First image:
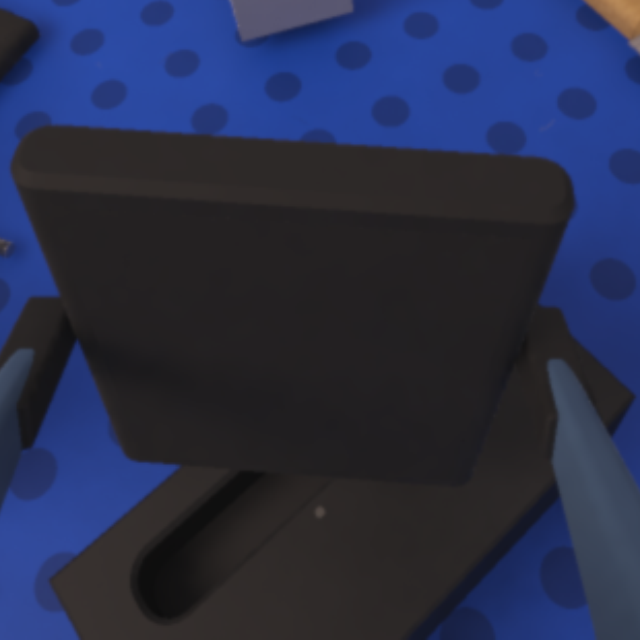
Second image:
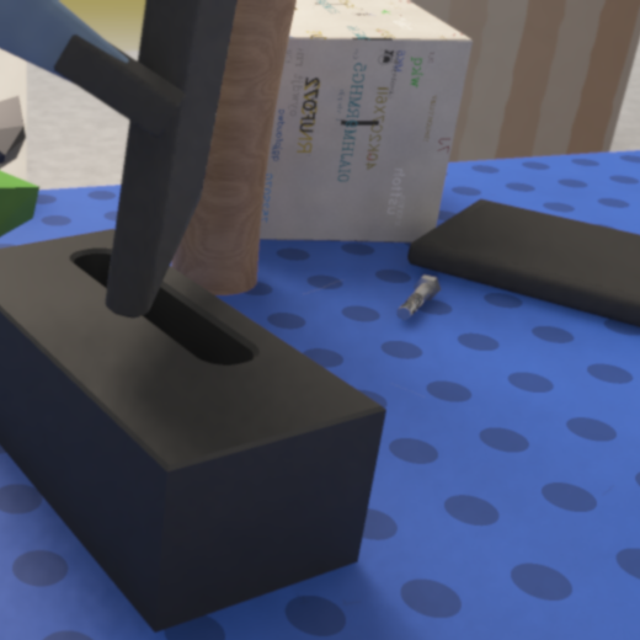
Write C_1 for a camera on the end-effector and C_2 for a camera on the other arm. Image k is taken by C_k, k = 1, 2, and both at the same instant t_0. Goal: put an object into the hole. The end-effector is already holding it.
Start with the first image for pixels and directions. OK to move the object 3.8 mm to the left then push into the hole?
Not yet. Swing the object's tail end 6° to the left and 6° toward the bottom of the picture, pivoting on its lower end. Roll it 44° anticlockwise, as seen from its tail end. Then make that move, and push it straight in.

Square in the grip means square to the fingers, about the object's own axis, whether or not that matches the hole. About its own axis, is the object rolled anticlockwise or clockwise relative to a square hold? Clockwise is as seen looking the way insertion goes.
clockwise

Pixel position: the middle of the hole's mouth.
(288, 469)

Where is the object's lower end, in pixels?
(297, 450)

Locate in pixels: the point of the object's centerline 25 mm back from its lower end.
(296, 399)

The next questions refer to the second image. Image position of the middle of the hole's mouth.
(155, 299)

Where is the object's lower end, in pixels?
(156, 249)

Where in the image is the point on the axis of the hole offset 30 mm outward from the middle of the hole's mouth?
(162, 190)

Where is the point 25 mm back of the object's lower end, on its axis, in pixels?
(171, 157)

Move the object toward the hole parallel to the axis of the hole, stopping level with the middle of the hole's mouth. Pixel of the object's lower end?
(153, 305)

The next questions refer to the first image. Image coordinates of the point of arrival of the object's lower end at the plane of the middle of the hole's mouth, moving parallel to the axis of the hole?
(305, 469)

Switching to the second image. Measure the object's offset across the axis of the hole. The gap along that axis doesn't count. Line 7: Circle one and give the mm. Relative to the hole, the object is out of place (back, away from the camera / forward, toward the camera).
Forward, toward the camera, 3.8 mm
